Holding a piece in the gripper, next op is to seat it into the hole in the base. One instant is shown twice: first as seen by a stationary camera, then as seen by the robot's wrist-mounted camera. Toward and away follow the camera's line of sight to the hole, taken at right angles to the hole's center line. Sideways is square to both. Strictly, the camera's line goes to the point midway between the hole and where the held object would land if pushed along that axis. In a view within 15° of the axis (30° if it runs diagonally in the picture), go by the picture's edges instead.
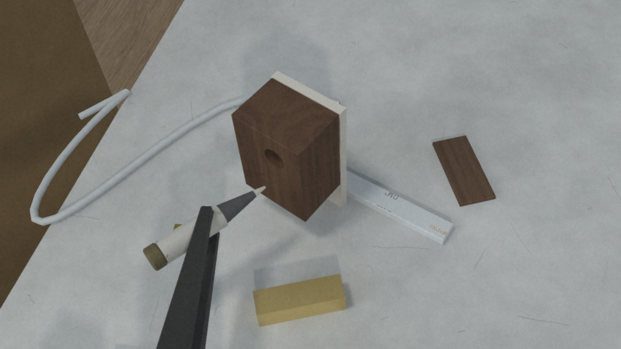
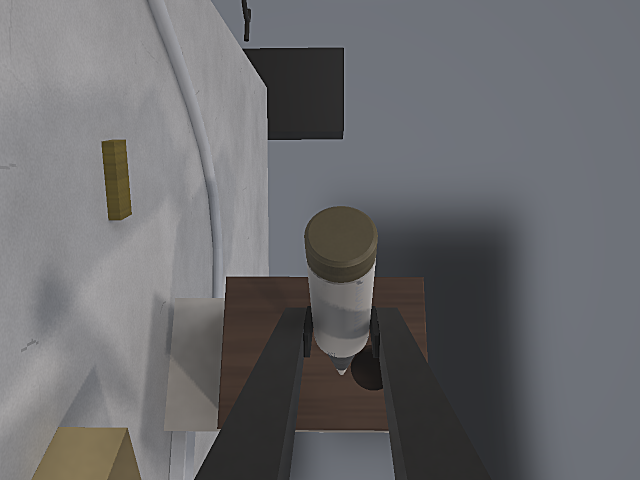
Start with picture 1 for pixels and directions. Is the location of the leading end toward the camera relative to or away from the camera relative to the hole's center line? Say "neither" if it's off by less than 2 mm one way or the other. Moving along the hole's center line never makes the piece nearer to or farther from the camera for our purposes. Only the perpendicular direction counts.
away

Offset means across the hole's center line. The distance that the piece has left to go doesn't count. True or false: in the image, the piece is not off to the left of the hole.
True

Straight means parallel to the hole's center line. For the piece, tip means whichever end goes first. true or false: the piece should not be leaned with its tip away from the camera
false

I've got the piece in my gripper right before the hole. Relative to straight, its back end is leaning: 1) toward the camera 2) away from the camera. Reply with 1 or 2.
2

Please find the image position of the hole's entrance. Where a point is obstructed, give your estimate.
(274, 158)

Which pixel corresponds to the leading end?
(265, 186)

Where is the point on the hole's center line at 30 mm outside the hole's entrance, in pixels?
(244, 187)

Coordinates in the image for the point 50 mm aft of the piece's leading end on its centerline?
(202, 226)

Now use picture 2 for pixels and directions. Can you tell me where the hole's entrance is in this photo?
(373, 367)

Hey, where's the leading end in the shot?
(341, 372)

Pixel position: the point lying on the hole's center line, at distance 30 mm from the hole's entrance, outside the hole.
(378, 357)

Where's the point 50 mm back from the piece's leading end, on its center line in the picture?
(341, 311)

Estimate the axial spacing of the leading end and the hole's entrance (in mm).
15.6 mm

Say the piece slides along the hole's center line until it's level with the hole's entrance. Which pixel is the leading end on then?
(341, 376)

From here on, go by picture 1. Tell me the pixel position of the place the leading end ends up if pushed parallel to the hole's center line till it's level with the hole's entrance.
(279, 172)
